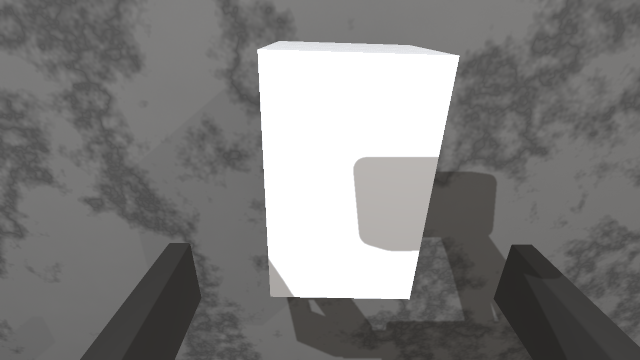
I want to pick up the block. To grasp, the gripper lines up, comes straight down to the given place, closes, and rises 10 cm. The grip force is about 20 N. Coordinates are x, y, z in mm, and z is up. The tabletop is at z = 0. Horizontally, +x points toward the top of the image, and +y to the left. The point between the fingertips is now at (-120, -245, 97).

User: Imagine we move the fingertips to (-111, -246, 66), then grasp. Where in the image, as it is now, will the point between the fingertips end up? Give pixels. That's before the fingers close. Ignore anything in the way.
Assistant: (348, 197)

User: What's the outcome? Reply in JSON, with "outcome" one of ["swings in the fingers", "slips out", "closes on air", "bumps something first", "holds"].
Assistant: {"outcome": "closes on air"}
